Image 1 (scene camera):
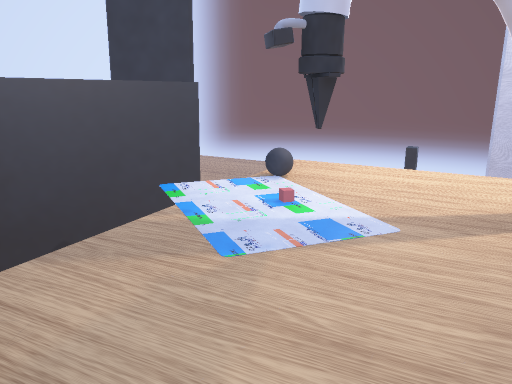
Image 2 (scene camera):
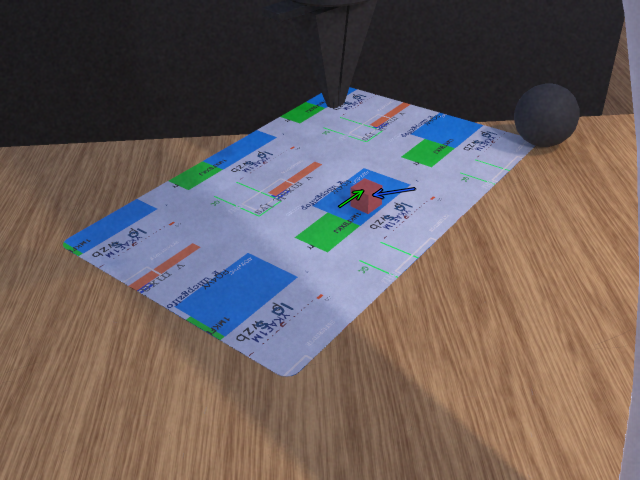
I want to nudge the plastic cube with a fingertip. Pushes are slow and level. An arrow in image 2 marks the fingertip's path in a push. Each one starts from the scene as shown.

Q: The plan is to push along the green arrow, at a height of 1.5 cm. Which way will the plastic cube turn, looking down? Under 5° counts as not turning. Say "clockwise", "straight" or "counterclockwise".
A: clockwise

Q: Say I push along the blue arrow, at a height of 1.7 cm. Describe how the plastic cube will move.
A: It slides, and turns clockwise by about 5° (seen from above).
